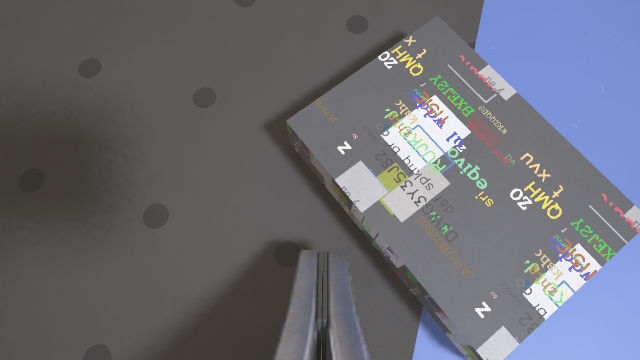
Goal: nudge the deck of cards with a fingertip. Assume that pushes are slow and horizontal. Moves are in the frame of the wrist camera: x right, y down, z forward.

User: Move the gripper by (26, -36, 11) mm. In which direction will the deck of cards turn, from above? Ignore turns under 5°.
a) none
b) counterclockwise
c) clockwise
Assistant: c
